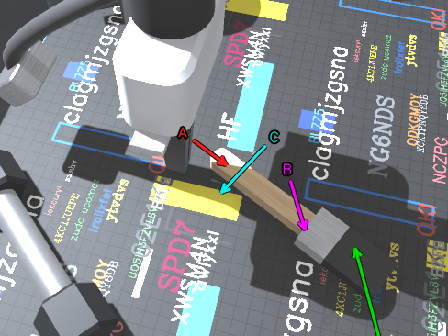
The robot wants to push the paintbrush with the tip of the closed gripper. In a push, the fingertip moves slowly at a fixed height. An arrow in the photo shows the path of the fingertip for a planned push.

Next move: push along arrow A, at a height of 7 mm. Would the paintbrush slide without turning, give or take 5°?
Yes.
